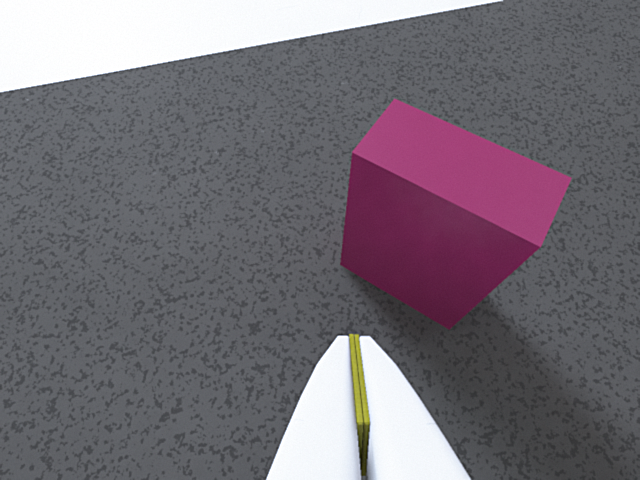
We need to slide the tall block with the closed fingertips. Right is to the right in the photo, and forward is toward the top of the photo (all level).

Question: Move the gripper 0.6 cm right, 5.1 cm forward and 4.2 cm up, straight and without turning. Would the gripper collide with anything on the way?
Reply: Yes.

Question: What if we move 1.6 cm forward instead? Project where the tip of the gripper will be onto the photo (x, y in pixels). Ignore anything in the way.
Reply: (351, 307)

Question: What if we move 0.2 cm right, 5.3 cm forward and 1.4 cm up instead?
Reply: (356, 198)
